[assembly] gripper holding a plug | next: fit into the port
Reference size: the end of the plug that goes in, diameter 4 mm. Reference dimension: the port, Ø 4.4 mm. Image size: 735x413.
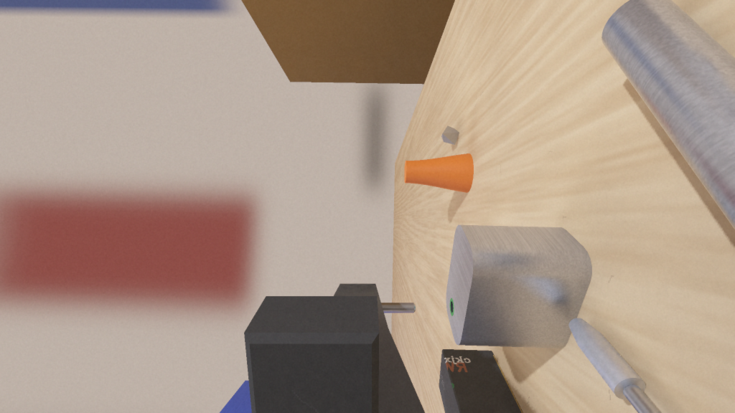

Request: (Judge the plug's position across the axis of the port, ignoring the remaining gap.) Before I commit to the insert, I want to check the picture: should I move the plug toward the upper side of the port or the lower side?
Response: Move it toward the upper side in the picture.
